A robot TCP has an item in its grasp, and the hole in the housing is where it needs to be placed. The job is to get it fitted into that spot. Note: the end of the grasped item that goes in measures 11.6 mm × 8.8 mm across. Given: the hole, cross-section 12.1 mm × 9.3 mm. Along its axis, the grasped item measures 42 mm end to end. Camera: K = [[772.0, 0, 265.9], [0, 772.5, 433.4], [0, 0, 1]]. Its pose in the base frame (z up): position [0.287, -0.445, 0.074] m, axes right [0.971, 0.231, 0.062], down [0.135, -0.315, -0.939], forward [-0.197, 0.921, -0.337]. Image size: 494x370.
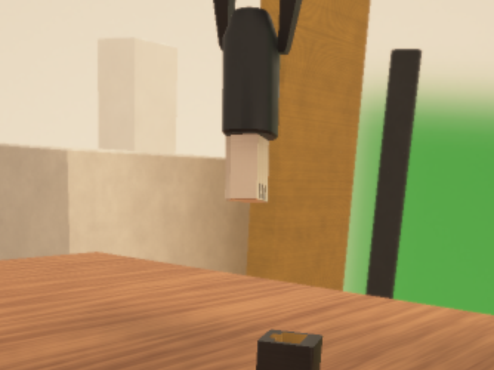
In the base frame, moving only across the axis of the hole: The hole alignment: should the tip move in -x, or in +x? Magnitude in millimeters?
+x, 11.2 mm
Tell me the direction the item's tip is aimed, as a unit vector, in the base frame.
[0.06, -0.10, -0.99]
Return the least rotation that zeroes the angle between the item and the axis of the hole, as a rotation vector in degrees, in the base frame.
[6, 4, 0]
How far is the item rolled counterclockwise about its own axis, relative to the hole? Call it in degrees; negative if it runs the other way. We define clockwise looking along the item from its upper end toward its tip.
0
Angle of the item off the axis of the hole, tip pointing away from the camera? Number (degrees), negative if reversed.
-6
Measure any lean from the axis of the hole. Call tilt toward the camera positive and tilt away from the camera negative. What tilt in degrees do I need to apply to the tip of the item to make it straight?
-6°
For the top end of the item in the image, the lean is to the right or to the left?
left
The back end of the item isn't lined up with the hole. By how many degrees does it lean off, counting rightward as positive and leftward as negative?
-2°
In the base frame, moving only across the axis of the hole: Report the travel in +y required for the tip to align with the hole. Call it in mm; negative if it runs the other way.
10.2
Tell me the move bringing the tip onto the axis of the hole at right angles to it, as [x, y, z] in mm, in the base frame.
[11.2, 10.2, 0.0]
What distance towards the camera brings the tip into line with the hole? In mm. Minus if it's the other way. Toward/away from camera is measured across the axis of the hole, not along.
-7.5
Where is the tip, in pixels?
(249, 201)
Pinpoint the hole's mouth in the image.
(291, 337)
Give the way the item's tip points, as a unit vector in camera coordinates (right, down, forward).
[-0.02, 0.97, 0.23]
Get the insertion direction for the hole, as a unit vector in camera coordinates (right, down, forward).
[-0.06, 0.94, 0.34]
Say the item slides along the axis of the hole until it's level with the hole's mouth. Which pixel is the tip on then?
(241, 340)
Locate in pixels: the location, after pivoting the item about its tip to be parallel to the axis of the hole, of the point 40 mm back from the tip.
(258, 20)
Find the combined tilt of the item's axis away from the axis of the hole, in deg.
7 degrees
